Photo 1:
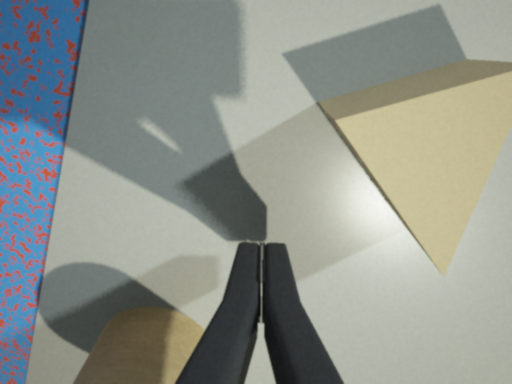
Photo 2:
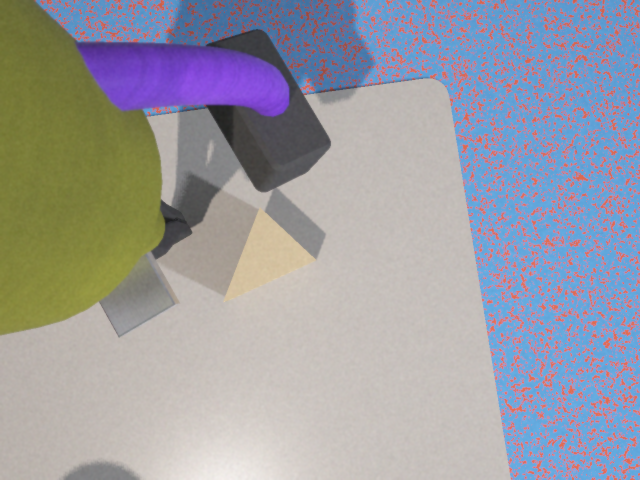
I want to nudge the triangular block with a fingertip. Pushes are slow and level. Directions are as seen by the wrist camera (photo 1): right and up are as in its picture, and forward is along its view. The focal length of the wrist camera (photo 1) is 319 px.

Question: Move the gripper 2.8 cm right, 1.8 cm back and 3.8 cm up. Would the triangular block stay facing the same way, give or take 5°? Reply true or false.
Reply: false

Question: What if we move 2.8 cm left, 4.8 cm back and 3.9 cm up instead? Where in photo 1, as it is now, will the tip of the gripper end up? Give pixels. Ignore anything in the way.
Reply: [78, 68]
